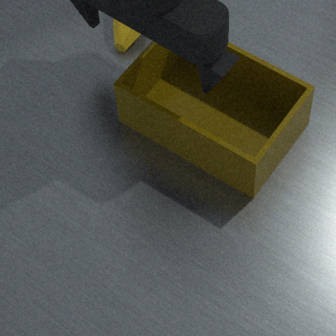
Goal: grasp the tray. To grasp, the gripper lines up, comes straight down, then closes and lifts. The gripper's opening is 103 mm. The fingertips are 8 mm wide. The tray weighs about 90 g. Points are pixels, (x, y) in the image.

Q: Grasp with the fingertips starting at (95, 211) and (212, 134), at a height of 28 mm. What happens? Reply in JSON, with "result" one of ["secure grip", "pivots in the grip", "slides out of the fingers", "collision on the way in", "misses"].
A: {"result": "secure grip"}
